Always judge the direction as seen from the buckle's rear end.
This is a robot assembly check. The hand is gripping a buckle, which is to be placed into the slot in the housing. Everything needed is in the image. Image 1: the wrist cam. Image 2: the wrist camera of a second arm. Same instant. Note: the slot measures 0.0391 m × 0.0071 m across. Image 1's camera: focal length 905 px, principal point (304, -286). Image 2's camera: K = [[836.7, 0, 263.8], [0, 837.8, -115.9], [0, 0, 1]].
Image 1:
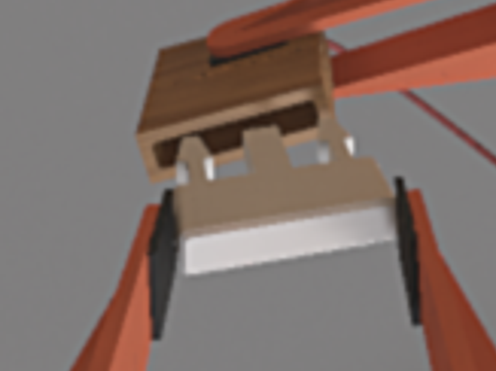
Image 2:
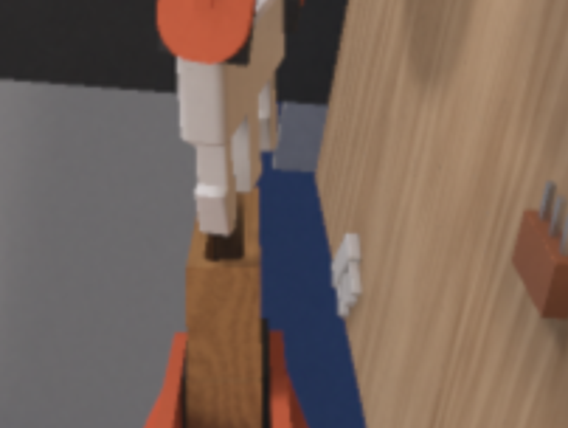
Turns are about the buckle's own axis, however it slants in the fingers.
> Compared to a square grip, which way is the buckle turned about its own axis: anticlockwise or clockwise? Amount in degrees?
2° clockwise
